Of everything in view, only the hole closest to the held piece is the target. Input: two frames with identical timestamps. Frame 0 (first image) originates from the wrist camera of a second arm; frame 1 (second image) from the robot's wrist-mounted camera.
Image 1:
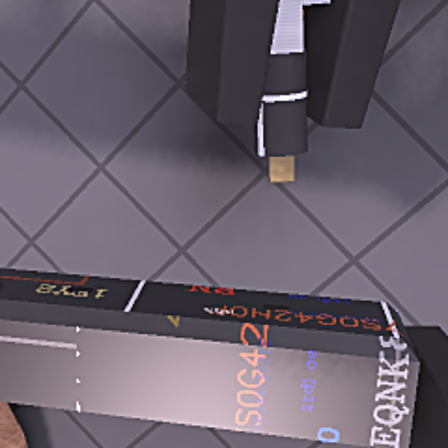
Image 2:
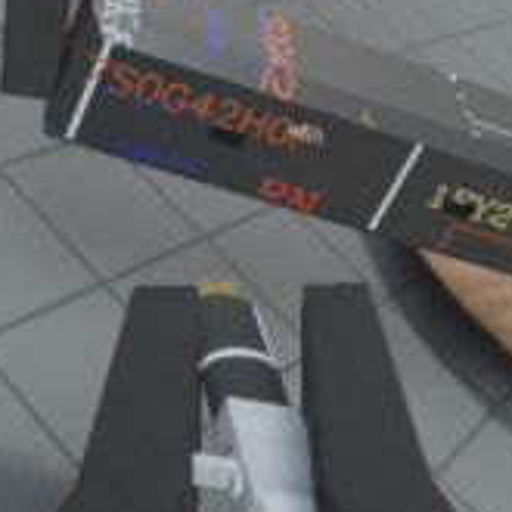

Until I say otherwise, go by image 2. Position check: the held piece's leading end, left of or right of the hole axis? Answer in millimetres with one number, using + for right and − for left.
-2.4
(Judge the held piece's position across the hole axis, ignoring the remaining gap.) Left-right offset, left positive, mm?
2.4 mm
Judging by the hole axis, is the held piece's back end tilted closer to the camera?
yes
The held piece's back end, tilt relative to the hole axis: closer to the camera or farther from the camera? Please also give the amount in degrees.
closer, 5 degrees
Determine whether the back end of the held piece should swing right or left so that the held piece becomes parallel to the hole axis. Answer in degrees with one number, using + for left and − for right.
9
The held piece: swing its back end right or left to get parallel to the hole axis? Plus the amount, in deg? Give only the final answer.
left, 9 degrees
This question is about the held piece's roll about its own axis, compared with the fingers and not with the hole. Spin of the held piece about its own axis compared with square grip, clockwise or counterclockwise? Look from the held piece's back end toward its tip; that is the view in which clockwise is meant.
clockwise
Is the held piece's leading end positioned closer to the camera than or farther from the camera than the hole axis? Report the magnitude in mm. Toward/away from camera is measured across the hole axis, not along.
farther, 5.8 mm
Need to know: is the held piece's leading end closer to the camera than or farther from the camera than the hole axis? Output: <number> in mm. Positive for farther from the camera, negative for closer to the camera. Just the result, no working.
5.8
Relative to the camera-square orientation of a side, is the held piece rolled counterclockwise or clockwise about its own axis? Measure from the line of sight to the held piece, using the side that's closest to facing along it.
clockwise
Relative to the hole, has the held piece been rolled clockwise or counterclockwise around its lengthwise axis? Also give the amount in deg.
Hard to tell from this view: somewhere between 23 degrees clockwise and 6 degrees counterclockwise. I'd look again from closer, or from another side.
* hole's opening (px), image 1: x=275, y=307
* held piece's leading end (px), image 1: x=282, y=179
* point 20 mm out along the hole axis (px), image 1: x=285, y=179
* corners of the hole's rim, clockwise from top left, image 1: x=262, y=303, x=288, y=306, x=288, y=311, x=262, y=308
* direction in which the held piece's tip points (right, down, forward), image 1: [0.10, 0.93, 0.35]
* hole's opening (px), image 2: x=226, y=136
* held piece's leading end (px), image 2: x=213, y=287
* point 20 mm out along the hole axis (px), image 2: x=235, y=250
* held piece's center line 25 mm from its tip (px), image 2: x=267, y=464
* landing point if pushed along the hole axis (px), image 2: x=208, y=178
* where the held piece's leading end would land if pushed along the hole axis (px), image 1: x=273, y=292
